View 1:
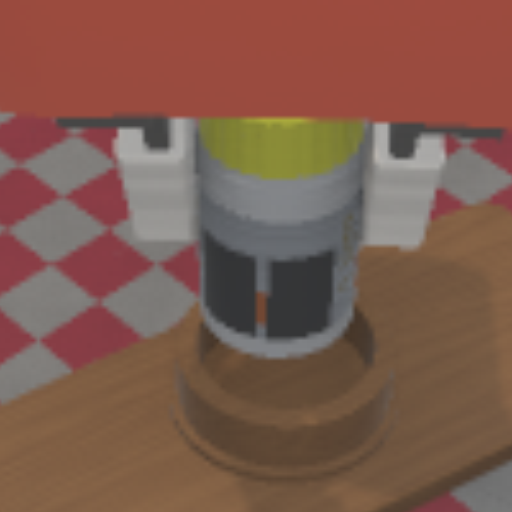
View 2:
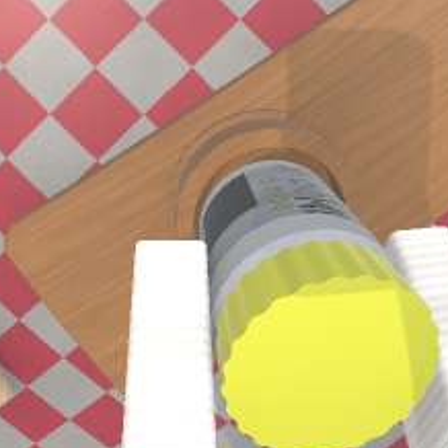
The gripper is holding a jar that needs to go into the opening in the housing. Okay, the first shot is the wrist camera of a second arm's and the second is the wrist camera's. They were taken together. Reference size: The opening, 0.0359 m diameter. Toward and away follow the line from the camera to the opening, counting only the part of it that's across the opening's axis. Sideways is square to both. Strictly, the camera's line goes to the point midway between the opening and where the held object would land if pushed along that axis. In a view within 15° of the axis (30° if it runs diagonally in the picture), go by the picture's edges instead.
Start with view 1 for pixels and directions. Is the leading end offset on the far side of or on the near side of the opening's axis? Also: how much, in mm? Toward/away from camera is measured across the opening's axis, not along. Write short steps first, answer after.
View 1: leading end at (276, 309), opening at (286, 342)
View 2: leading end at (267, 224), opening at (271, 221)
Let g be the gap along the axis, d the offset away from view 1's camera, and s the offset to the right in view 1
s ≈ -2.0 mm
In view 1 it looks 6.5 mm out along the axis: 0.69 g + 0.72 d = 6.5
In view 2 it looks 0.3 mm out along the axis: 0.37 g - 0.83 d + 0.41 s = 0.3
Solving: g = 7.4 mm, d = 1.9 mm
Answer: far side, 1.9 mm

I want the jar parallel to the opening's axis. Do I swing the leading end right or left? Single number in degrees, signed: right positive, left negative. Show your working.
Leading end at (276, 309)
30 mm back along its center line: (279, 195)
If it were straight, that would be at (280, 195)
The difference has a component of 0.7 px left
At about 5.5 px/mm, that's 0.7 / 5.5 = 0.1 mm
Its rear end leans asin(0.1 / 30) = 0° that way
Answer: 0

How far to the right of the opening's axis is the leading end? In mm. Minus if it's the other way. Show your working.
Leading end at (276, 309), opening at (286, 342)
Gap along the axis ≈ 7.4 mm
Pushed straight in, it lands at (276, 335)
Its miss has a component of 10.1 px left
Scale that way ≈ 4.99 px/mm
Offset = 10.1 / 4.99 = 2.0 mm
Answer: -2.0

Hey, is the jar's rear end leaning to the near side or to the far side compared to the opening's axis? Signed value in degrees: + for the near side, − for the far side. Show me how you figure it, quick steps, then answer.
If it were straight, the jar would be seen about 45° from end-on
It's seen about 45° from end-on
Its rear end leans 45 - 45 = 0°
Answer: 0

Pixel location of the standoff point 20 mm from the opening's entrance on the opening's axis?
(288, 271)

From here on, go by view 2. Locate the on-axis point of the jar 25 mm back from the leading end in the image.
(289, 271)

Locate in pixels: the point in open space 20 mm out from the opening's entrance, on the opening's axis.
(287, 254)

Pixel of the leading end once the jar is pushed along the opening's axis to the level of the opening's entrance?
(262, 213)
